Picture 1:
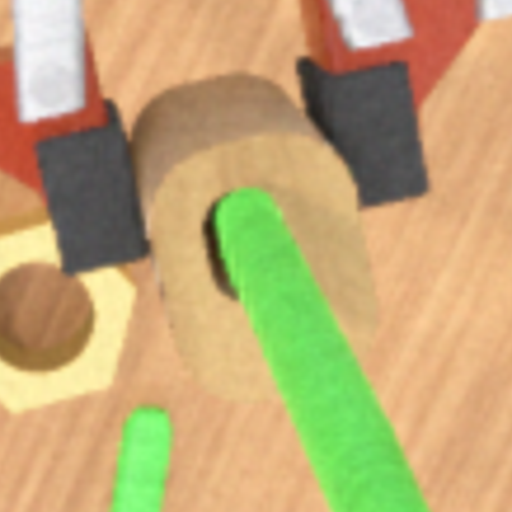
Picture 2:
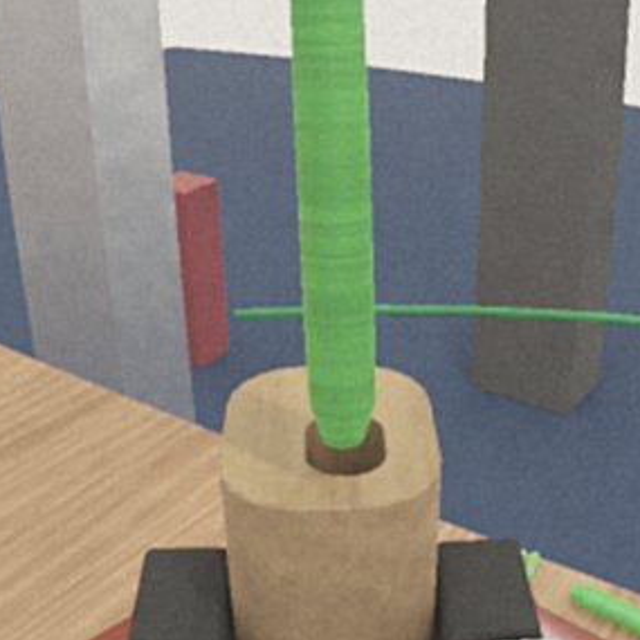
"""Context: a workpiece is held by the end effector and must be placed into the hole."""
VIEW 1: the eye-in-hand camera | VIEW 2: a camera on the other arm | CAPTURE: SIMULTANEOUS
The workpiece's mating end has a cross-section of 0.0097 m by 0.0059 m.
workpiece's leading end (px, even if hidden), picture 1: [244, 222]
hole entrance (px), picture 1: [245, 246]
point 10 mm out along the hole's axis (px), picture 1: [257, 271]
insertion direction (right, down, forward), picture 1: [-0.28, -0.28, 0.92]
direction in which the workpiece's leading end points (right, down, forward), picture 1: [-0.31, -0.38, 0.87]
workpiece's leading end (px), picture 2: [343, 433]
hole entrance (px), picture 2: [345, 442]
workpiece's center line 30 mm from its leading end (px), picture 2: [330, 98]
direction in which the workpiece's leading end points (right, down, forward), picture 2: [0.04, 0.93, 0.38]
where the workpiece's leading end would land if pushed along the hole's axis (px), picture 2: [343, 460]
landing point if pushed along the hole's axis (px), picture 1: [241, 215]
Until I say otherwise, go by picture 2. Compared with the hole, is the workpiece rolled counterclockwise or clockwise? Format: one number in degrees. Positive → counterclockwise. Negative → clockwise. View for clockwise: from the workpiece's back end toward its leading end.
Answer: +1.2
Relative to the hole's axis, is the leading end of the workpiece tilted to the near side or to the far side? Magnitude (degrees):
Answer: near side, 6.3 degrees
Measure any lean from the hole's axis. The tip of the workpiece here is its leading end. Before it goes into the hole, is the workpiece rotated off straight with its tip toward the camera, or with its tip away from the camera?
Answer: It's rotated with its tip toward the camera.
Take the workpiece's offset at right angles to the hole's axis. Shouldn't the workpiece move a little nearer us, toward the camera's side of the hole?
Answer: No
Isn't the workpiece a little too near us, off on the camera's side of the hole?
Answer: Yes
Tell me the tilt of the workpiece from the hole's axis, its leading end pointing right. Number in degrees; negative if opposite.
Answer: +1.0
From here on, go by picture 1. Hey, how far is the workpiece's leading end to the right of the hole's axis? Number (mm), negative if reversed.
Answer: 0
